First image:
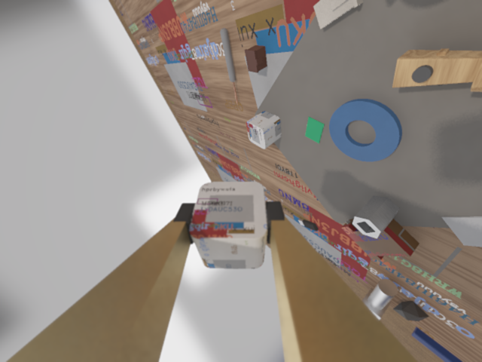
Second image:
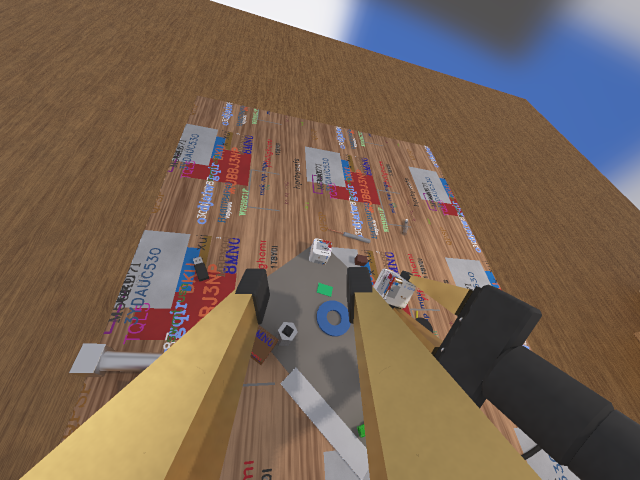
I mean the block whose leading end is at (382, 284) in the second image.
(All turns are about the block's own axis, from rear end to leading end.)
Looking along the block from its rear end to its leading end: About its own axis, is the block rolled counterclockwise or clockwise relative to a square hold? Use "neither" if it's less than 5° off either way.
neither
